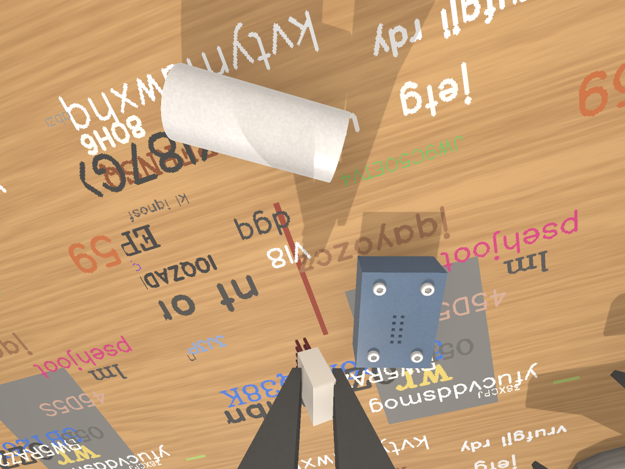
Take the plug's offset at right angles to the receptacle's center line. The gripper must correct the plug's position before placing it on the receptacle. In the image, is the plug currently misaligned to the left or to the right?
To the left
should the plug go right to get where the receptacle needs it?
yes
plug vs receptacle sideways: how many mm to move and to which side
31.4 mm, right
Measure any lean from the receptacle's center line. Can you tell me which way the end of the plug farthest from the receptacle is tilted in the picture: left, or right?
Right
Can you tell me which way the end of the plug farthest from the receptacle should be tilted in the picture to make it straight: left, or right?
Left
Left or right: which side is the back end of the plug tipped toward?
Right
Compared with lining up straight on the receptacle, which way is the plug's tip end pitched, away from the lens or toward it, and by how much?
Toward the lens, 4°
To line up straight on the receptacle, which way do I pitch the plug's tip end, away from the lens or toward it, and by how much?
Away from the lens, 4°
